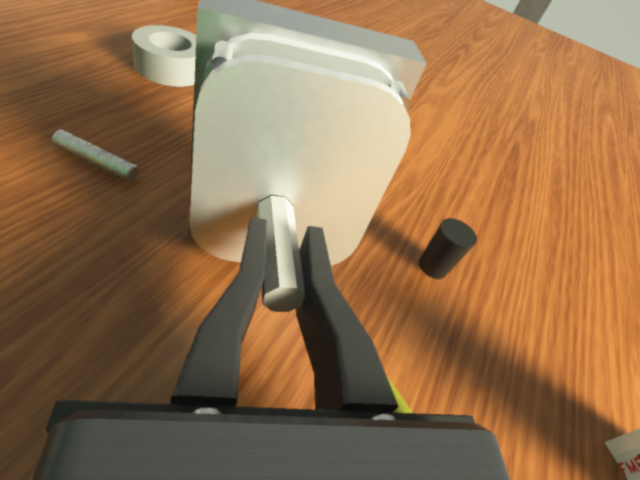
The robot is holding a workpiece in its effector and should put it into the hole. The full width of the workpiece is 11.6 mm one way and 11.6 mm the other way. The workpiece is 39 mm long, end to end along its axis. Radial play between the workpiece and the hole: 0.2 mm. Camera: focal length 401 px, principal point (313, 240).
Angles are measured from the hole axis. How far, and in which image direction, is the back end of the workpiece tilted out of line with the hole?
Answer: 4° to the right
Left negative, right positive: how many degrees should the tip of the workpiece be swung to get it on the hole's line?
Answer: 4°
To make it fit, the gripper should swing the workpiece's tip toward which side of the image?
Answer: Right
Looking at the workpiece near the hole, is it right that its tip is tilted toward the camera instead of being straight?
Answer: No
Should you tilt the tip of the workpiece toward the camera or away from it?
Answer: toward
